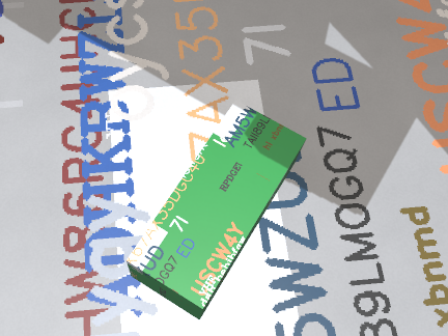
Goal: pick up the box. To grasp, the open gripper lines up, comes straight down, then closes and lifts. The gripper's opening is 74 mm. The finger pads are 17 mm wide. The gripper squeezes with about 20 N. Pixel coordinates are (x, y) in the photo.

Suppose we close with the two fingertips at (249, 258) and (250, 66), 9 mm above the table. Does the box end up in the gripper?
No
